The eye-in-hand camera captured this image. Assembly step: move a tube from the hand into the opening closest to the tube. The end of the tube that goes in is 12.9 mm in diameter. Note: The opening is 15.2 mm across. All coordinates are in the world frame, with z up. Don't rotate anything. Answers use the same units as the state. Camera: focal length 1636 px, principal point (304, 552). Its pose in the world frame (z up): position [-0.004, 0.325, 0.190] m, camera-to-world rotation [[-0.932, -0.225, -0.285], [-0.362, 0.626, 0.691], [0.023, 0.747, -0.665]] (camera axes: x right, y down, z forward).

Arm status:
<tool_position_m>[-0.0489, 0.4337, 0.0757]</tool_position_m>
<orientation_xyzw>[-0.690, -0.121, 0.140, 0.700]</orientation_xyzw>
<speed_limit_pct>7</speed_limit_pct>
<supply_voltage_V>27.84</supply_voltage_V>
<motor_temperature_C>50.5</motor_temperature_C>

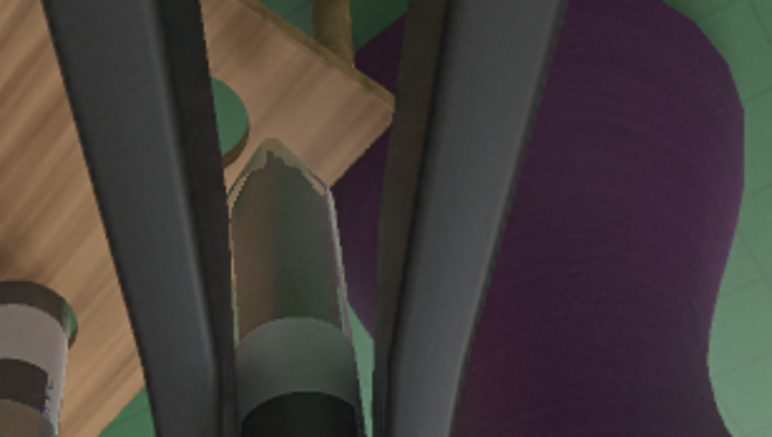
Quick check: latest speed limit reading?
7%
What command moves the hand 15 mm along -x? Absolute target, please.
[-0.0639, 0.4337, 0.0757]
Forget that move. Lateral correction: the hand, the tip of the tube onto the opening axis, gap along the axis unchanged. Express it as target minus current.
[0.0091, 0.0047, 0.0000]
